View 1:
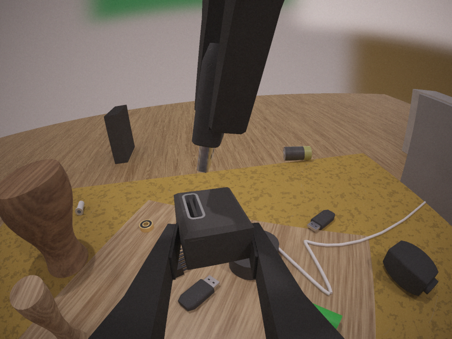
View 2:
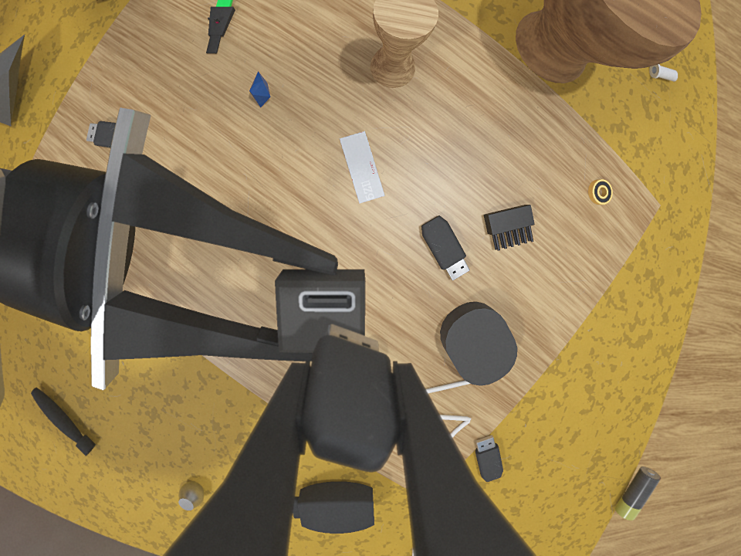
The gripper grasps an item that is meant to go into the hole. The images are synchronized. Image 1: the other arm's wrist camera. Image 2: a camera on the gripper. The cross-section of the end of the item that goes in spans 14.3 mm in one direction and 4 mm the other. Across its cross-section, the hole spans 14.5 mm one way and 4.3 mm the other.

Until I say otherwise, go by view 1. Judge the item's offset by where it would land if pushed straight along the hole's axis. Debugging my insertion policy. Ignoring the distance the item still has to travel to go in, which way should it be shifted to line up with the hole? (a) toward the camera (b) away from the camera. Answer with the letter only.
a
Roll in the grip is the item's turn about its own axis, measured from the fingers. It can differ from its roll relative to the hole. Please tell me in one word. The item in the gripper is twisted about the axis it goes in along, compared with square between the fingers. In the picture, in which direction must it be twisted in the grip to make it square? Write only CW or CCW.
CCW
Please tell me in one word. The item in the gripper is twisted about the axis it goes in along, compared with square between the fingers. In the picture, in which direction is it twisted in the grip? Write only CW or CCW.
CW
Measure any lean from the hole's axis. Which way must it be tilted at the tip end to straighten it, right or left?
right
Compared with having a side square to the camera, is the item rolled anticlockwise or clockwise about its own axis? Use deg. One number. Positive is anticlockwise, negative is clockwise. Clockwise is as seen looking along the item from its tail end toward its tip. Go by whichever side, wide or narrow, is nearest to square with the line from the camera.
-7
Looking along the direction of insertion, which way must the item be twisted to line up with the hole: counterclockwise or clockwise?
counterclockwise
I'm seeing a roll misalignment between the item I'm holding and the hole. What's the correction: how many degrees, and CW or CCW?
22° CCW
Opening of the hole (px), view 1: (193, 205)
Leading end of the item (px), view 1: (205, 164)
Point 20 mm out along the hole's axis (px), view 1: (190, 153)
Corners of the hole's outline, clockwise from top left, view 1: (183, 195), (195, 194), (203, 216), (190, 218)
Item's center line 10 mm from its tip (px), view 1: (208, 138)
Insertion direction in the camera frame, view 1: [-0.02, 0.90, 0.44]
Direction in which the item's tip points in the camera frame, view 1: [-0.15, 0.90, 0.40]
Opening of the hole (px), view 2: (327, 301)
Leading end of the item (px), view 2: (352, 338)
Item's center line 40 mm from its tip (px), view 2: (350, 446)
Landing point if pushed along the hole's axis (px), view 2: (352, 321)
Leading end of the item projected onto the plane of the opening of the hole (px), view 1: (205, 192)
